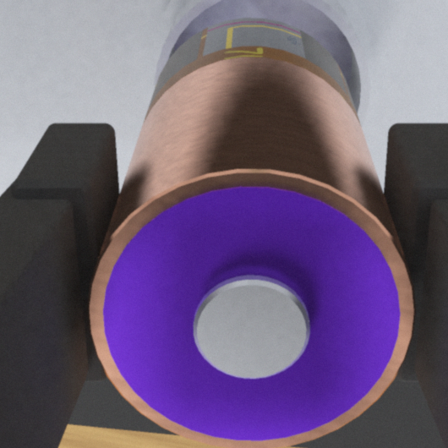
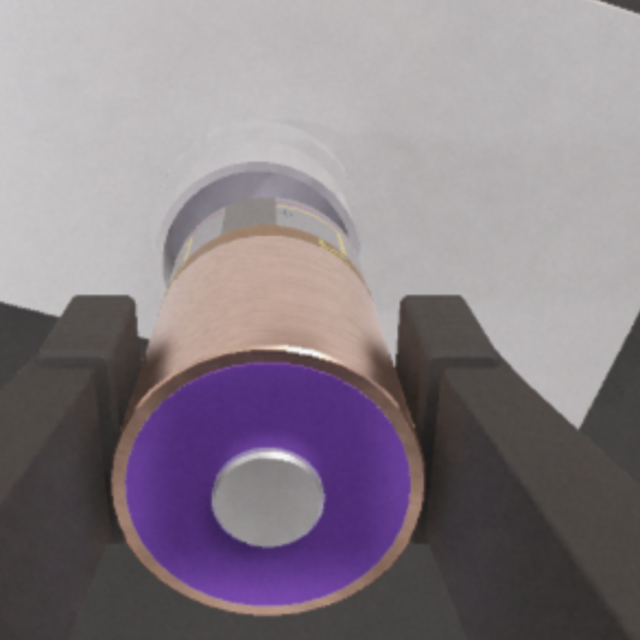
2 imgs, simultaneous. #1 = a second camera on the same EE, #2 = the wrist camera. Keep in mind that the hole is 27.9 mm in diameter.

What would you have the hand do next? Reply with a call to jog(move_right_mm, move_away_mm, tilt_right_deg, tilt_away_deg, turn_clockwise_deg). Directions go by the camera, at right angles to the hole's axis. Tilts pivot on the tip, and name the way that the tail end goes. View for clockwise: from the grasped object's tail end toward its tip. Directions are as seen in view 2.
jog(-1.3, 0.1, 1, 1, 0)
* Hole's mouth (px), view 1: [261, 93]
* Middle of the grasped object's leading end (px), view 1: [251, 118]
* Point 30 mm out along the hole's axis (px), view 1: [261, 169]
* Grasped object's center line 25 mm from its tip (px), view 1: [251, 196]
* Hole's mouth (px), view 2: [257, 267]
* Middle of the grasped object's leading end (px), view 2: [267, 293]
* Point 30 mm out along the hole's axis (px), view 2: [258, 351]
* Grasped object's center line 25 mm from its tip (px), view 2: [267, 369]
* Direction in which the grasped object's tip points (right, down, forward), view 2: [0.00, -0.45, 0.89]
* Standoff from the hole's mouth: 11.2 mm
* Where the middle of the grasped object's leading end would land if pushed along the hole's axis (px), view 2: [266, 267]
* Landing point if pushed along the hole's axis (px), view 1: [252, 93]
